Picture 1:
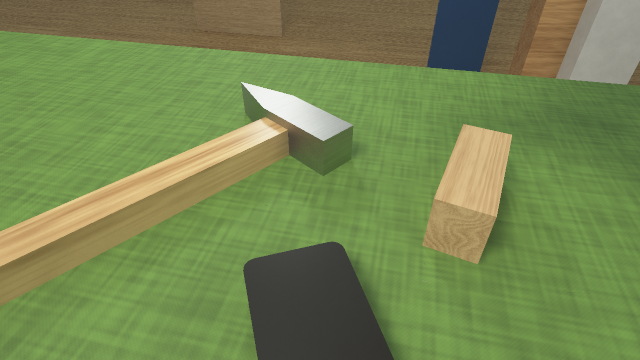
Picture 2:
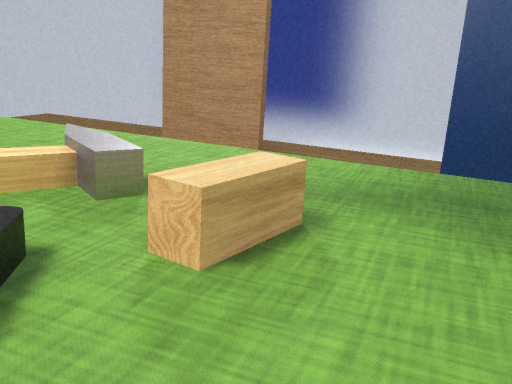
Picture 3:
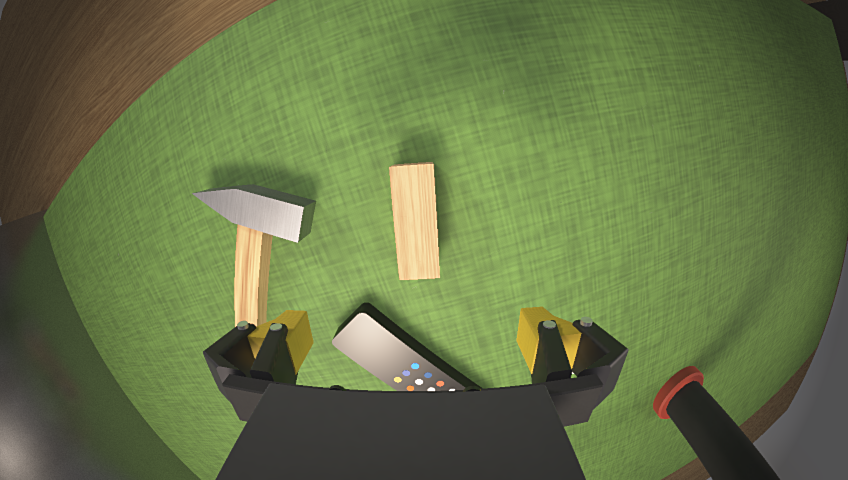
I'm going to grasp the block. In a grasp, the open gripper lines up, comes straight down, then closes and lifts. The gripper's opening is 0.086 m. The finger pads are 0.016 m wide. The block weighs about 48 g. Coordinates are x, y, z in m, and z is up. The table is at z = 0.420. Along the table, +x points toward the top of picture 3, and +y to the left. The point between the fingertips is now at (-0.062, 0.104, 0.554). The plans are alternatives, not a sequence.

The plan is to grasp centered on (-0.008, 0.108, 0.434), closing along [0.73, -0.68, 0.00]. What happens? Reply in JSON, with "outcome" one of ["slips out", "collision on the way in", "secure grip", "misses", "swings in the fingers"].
{"outcome": "slips out"}

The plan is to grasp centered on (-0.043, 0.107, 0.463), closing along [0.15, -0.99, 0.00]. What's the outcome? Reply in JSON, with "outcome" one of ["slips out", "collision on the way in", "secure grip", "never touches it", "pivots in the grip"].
{"outcome": "never touches it"}

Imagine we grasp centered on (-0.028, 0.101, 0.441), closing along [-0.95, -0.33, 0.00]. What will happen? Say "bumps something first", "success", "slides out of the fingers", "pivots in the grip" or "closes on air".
bumps something first

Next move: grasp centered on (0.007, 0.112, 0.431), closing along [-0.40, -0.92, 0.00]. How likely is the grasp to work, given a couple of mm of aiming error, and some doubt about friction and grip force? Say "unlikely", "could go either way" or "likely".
unlikely

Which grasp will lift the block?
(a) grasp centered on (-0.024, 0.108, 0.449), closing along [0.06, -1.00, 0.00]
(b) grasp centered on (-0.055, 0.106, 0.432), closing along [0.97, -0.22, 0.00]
(a)

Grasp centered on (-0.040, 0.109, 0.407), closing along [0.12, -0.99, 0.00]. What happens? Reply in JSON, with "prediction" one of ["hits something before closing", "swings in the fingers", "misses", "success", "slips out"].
{"prediction": "hits something before closing"}

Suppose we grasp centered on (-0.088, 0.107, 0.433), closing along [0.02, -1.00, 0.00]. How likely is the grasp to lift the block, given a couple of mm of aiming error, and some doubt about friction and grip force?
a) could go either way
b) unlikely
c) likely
a

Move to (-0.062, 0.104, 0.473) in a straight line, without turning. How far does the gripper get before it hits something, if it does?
All the way

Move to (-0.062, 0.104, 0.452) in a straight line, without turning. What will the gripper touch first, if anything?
Nothing
